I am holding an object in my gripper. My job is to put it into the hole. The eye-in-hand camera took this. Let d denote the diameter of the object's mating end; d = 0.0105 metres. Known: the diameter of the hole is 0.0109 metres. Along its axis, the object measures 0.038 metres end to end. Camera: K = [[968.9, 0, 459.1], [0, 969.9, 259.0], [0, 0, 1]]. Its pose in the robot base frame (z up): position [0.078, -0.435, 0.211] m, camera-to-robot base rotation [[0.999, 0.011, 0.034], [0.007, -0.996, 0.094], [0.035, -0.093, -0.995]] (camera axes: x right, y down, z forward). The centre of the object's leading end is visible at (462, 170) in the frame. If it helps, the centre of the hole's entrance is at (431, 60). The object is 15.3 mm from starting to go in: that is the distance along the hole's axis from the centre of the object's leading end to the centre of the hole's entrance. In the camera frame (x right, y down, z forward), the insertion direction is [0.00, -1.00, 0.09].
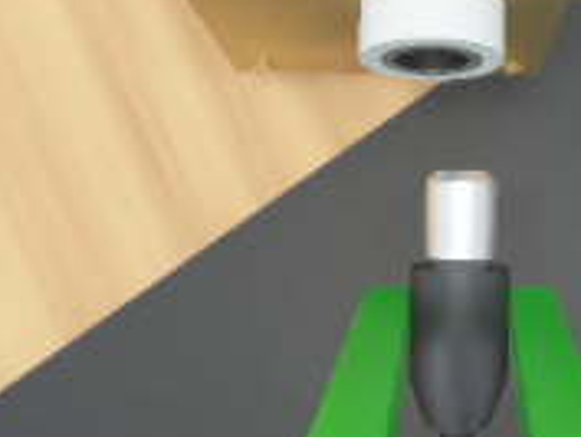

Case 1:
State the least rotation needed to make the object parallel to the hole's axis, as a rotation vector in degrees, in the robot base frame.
[-11, 0, 1]

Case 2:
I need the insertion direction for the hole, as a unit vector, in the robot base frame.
[-0.01, 1.00, 0.00]

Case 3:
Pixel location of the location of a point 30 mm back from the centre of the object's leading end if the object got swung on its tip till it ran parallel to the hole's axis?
(462, 379)

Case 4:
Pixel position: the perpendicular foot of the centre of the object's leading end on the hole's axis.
(431, 166)

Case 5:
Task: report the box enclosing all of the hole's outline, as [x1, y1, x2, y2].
[394, 48, 469, 71]

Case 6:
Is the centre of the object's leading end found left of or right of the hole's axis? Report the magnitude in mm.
Right, 4 mm

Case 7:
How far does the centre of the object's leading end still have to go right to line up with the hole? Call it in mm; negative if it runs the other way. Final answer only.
-4

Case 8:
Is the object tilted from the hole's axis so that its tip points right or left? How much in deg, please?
Right, 1 degree

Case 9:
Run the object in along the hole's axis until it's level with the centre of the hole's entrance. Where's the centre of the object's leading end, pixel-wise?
(462, 67)

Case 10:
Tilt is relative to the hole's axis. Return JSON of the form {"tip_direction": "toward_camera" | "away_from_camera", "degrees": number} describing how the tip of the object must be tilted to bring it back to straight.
{"tip_direction": "away_from_camera", "degrees": 11}

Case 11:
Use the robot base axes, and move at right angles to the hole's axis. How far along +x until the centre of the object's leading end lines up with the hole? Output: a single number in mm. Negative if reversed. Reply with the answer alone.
-4

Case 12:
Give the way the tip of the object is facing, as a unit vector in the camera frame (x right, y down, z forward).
[0.02, -0.99, -0.10]

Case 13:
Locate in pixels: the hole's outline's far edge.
(432, 71)

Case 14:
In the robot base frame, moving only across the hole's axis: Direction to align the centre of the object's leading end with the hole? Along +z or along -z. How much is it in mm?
+z, 3 mm

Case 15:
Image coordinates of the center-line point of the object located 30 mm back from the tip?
(458, 374)

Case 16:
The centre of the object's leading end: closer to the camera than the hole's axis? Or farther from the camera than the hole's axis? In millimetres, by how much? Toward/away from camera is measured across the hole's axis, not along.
Farther, 3 mm

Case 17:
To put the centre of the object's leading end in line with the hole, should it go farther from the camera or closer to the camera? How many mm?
Closer, 3 mm
